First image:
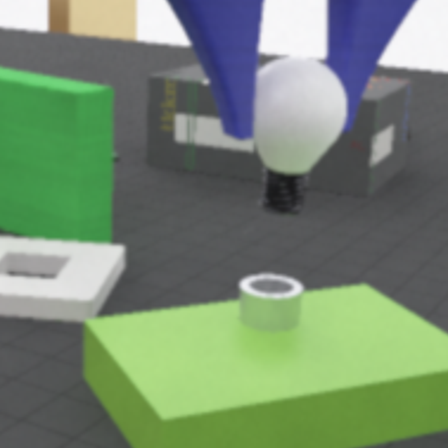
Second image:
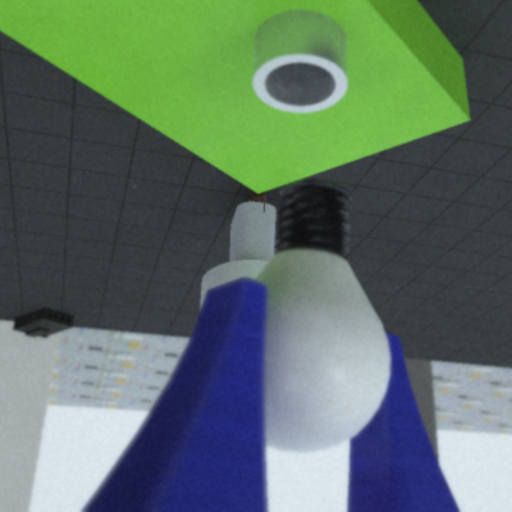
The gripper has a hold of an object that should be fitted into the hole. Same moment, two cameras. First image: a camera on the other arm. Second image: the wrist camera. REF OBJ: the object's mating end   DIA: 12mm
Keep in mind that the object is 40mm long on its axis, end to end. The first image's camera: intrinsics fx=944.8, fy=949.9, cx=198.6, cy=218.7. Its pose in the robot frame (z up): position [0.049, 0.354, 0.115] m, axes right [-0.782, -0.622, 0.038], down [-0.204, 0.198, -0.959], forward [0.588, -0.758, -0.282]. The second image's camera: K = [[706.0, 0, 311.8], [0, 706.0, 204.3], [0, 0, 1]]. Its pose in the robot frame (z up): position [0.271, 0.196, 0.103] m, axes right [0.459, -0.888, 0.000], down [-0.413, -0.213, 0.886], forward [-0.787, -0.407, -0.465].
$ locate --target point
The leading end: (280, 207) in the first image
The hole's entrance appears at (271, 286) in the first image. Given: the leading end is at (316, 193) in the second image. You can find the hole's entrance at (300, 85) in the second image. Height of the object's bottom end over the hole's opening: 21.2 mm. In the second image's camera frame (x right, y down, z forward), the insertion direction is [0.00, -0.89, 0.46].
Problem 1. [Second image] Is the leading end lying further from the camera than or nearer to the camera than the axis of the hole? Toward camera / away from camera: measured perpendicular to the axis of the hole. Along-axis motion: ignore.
Further
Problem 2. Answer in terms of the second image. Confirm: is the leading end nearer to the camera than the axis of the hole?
No
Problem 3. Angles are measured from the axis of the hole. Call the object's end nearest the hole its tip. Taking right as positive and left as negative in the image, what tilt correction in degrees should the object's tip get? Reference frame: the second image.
-5°
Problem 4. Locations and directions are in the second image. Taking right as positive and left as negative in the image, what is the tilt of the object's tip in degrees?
5°
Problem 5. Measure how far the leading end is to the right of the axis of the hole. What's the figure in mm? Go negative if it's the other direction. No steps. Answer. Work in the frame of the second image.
+2.8
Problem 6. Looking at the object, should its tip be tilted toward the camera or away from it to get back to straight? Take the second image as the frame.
away
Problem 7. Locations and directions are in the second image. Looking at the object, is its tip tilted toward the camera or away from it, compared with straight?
toward
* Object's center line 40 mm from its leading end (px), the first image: (301, 59)
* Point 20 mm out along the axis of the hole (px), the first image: (275, 214)
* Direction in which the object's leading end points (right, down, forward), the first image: [-0.10, 0.92, 0.37]
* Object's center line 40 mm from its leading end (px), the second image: (293, 450)
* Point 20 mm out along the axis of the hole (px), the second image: (299, 184)
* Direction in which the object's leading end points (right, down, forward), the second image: [0.08, -0.92, 0.39]
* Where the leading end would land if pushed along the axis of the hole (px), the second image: (316, 88)
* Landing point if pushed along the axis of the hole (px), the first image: (276, 282)
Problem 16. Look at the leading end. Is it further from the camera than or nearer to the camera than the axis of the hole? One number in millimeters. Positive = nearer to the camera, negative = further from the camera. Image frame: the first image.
-2.7
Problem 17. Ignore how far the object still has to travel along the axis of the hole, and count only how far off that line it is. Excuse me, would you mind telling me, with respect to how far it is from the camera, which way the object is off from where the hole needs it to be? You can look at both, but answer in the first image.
Too far from the camera
